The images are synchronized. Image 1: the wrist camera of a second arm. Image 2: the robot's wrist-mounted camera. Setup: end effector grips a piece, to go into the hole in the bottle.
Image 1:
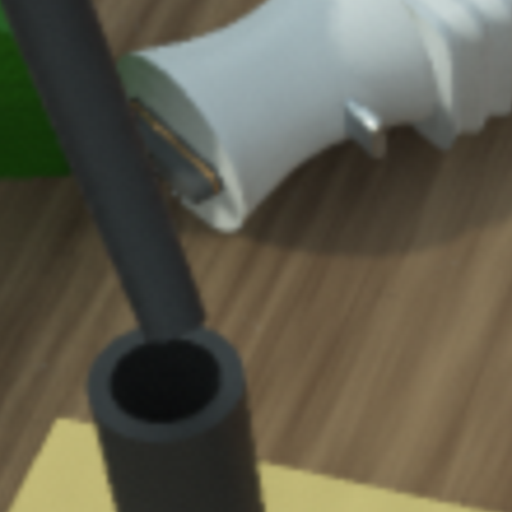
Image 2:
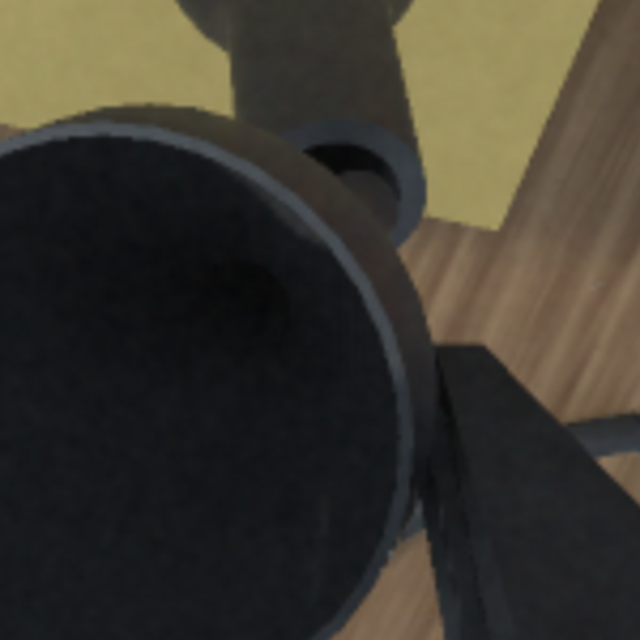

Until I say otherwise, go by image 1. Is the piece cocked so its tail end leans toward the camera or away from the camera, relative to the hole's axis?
Away

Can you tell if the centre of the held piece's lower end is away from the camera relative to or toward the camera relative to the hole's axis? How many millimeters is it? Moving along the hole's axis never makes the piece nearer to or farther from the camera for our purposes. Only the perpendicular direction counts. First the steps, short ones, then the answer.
Image 1: tip at [175, 327], hole at [165, 380]
Image 2: tip at [358, 209], hole at [334, 197]
Let g be the gap along the axis, d the offset away from image 1's camera, and s the offset to the right in image 1
s ≈ 2.4 mm
In image 1 it looks 5.9 mm out along the axis: 0.67 g + 0.74 d = 5.9
In image 2 it looks 1.5 mm out along the axis: 0.57 g - 0.82 d - 0.06 s = 1.5
Solving: g = 6.2 mm, d = 2.3 mm
So: Away, 2.3 mm

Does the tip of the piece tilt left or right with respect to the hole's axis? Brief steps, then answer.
Tip at [175, 327]
30 mm back along its center line: [79, 82]
If it were straight, that would be at [140, 132]
The difference has a component of 51.3 px left
At about 9.24 px/mm, that's 51.3 / 9.24 = 5.6 mm
Its tail end leans asin(5.6 / 30) = 11° that way, so its tip points right
So: Right

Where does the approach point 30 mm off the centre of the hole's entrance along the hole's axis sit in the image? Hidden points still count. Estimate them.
[129, 194]

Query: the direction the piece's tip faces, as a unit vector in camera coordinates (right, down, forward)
[0.30, 0.81, 0.50]

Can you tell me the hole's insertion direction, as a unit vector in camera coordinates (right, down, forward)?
[0.03, 0.54, 0.84]

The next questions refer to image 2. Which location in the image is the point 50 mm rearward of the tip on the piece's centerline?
[236, 314]

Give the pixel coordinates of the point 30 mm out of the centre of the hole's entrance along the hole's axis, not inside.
[362, 387]

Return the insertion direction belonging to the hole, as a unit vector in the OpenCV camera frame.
[0.01, -0.54, 0.84]

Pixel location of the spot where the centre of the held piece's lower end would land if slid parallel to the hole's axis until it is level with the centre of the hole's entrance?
[352, 174]

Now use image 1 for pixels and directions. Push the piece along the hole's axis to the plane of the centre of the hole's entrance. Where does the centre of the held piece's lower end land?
[182, 362]
